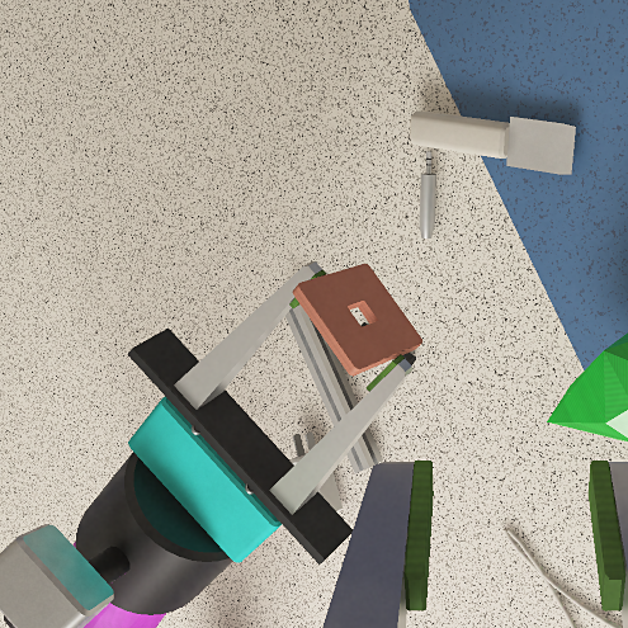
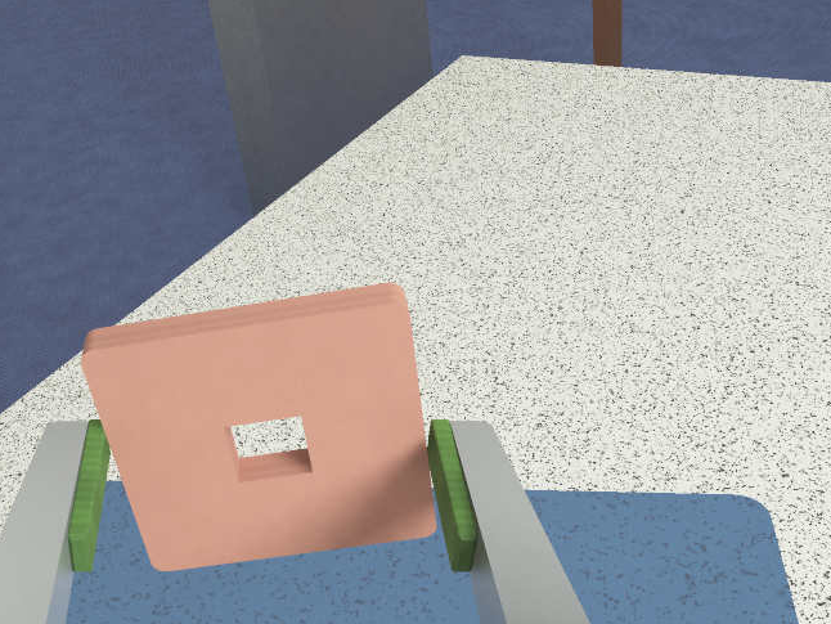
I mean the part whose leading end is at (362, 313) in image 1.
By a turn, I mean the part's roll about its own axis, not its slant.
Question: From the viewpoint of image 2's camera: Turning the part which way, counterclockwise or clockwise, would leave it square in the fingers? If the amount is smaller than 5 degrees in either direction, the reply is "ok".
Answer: Clockwise
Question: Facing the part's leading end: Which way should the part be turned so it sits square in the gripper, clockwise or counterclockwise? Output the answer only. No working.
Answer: Counterclockwise
